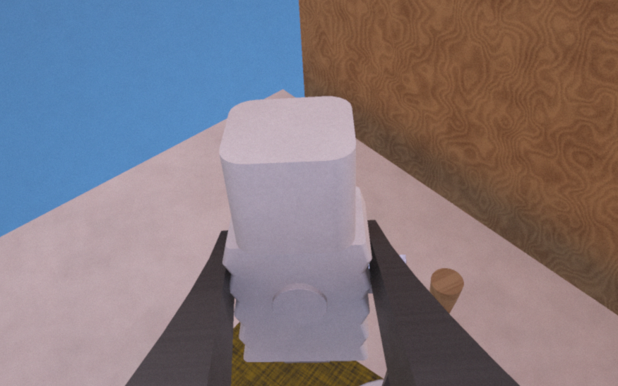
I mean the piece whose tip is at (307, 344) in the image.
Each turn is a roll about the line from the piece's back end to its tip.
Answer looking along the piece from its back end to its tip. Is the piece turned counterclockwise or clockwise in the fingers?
clockwise
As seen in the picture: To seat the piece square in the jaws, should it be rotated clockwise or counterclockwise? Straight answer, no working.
counterclockwise
